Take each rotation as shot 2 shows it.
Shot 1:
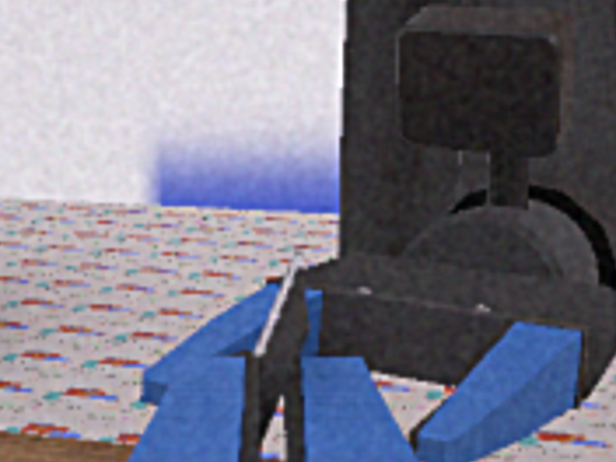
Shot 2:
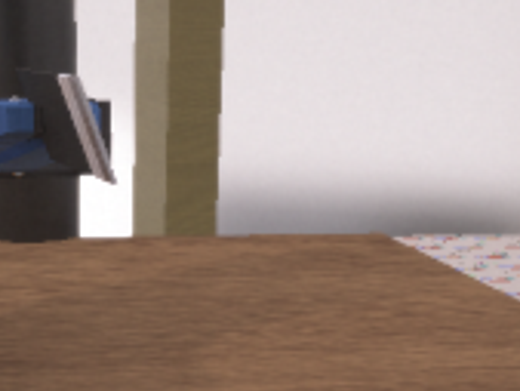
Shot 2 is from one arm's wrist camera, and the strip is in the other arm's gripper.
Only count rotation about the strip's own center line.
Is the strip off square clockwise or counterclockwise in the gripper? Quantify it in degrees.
21.4 degrees counterclockwise
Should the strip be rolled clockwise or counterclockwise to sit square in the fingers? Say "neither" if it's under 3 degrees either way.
Clockwise
